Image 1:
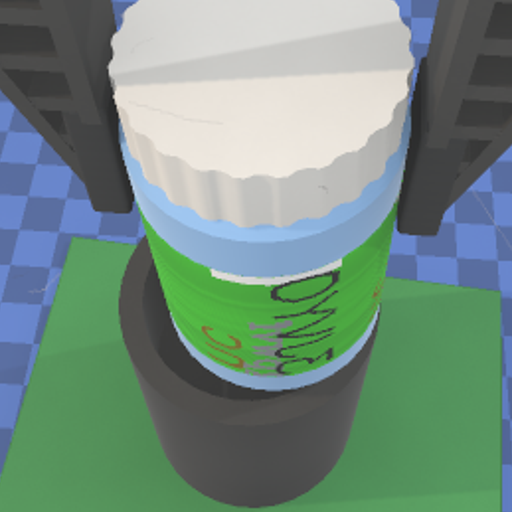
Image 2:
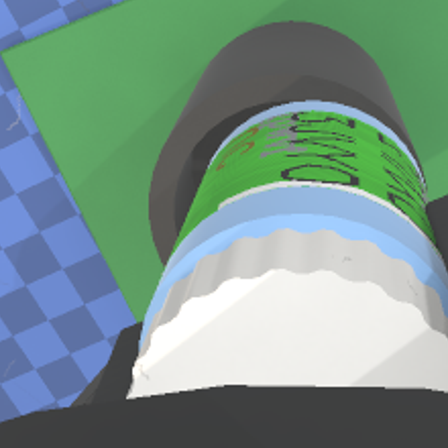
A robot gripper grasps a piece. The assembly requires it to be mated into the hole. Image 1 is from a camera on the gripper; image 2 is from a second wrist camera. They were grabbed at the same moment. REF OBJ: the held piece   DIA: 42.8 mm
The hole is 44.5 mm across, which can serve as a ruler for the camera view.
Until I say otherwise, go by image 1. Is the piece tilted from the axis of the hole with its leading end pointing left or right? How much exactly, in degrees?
Right, 1.9 deg
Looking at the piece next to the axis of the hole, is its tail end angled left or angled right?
Left
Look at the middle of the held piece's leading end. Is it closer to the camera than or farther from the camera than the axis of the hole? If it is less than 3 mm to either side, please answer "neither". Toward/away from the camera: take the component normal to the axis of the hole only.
neither
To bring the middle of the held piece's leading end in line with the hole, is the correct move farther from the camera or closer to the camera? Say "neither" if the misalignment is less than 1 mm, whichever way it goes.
neither
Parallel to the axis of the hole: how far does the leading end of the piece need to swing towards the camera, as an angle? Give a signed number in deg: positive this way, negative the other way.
-0.1
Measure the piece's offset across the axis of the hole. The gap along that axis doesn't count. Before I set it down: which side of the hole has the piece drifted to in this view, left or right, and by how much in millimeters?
Right, 5.1 millimeters
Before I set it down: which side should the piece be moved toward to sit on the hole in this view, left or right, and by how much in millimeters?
Left, 5.1 millimeters
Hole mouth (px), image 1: (249, 296)
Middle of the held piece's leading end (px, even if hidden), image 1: (274, 292)
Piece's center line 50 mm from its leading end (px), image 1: (266, 153)
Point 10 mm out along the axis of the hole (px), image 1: (248, 274)
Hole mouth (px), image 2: (288, 215)
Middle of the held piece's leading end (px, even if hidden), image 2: (313, 210)
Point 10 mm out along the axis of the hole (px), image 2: (287, 233)
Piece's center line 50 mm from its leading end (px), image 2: (305, 332)
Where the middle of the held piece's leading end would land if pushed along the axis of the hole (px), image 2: (313, 205)
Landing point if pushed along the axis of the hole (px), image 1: (274, 298)
